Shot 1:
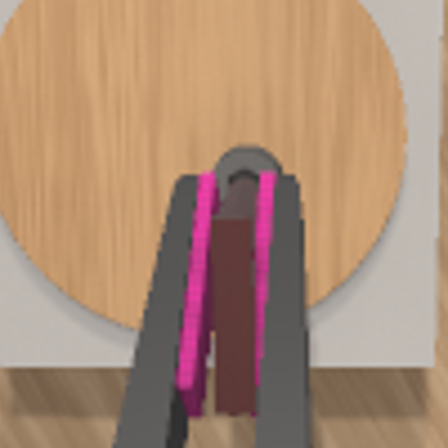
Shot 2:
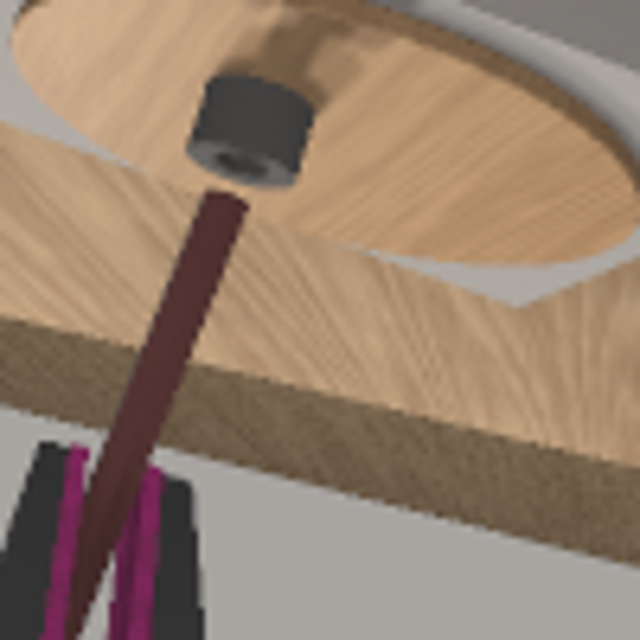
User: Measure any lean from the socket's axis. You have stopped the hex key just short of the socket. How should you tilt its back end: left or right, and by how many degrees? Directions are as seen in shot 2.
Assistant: Right, 4°
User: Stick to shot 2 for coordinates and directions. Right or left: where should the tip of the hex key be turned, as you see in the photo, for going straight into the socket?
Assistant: left
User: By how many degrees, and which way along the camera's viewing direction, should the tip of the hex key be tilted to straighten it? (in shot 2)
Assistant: 5° away from the camera
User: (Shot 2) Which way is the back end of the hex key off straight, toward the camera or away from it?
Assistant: Away from the camera, by 5°.
